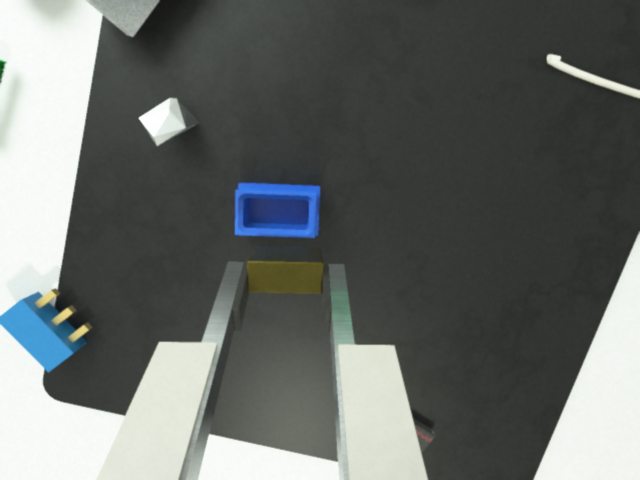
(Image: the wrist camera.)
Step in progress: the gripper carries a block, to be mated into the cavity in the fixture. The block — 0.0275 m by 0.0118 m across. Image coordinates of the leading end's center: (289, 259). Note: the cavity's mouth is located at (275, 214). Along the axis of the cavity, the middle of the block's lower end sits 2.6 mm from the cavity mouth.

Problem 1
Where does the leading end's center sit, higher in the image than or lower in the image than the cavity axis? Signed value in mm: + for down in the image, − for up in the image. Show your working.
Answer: Leading end at (289, 259), cavity at (275, 214)
Gap along the axis ≈ 2.6 mm
Pushed straight in, it lands at (289, 257)
Its miss has a component of 43.3 px down in the image
Scale that way ≈ 2.21 px/mm
Offset = 43.3 / 2.21 = 19.6 mm
So: 19.6

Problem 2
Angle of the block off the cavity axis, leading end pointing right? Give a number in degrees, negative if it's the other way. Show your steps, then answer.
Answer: Leading end at (289, 259)
30 mm back along its center line: (285, 276)
If it were straight, that would be at (285, 278)
The difference has a component of 0.2 px left
At about 2.73 px/mm, that's 0.2 / 2.73 = 0.1 mm
Its rear end leans asin(0.1 / 30) = 0° that way
So: 0

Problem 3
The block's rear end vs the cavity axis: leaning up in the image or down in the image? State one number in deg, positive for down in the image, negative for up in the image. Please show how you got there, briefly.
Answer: Leading end at (289, 259)
30 mm back along its center line: (285, 276)
If it were straight, that would be at (285, 278)
The difference has a component of 1.2 px up in the image
At about 2.63 px/mm, that's 1.2 / 2.63 = 0.5 mm
Its rear end leans asin(0.5 / 30) = 1° that way, so its leading end points down in the image
So: -1

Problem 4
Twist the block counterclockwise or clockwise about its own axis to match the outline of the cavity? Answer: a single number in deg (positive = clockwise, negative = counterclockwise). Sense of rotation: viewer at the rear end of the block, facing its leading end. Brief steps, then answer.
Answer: Across its leading end, its midline runs from (259, 258) to (318, 259)
Matched to the cavity, that would run from (259, 258) to (318, 260)
So it's rolled about 1° counterclockwise
So: 1

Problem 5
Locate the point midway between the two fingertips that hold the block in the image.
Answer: (286, 271)

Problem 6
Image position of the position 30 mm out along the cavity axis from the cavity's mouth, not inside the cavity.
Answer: (269, 224)

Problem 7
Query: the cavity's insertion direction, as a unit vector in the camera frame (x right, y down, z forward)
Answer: [-0.04, -0.18, 0.98]

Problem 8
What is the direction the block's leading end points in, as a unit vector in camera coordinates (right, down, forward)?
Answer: [-0.03, -0.17, 0.99]

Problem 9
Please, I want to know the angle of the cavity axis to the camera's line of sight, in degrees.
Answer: 8 degrees

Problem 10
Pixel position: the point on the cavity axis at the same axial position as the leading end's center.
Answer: (275, 215)

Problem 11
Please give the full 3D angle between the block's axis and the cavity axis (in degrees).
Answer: 1 degree
